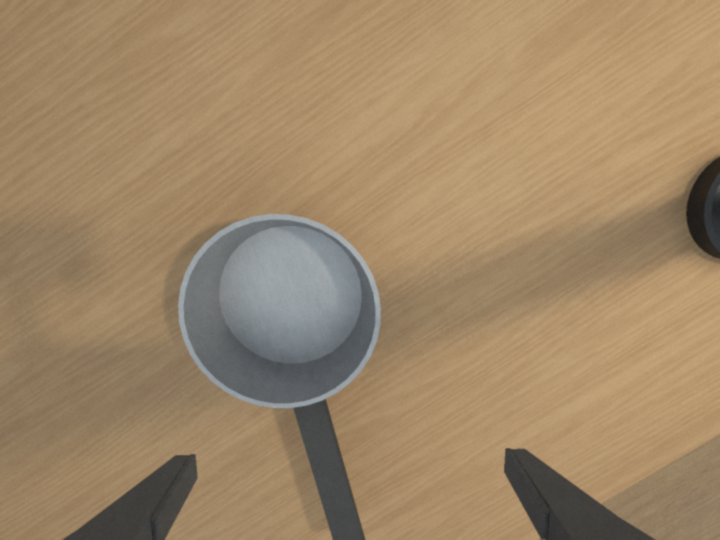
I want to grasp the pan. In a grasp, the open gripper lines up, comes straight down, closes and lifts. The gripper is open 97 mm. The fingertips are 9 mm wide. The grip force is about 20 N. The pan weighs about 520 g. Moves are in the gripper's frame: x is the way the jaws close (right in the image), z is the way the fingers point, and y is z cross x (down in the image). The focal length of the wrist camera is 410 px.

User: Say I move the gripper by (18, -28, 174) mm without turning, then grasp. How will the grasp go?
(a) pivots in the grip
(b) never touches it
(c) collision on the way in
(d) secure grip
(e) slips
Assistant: a

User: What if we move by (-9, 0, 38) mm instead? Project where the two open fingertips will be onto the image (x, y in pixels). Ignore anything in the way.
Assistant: (210, 404) and (448, 400)

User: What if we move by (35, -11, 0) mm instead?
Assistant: (307, 430) and (615, 425)

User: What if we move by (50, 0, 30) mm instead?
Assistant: (354, 412) and (600, 408)

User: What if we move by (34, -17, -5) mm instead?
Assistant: (303, 422) and (625, 416)

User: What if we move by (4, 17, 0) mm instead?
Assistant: (214, 511) and (513, 505)

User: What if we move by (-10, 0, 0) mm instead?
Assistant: (163, 466) and (471, 460)

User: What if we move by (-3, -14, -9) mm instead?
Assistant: (169, 442) and (507, 436)
